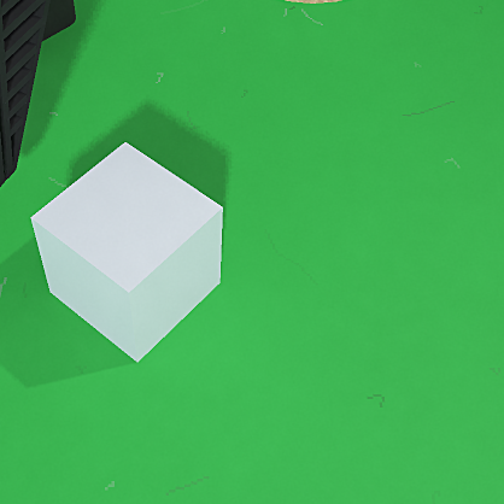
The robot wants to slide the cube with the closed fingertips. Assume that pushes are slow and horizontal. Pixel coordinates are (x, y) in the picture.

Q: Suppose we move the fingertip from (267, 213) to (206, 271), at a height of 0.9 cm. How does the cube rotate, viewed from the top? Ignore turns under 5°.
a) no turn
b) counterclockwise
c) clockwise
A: c
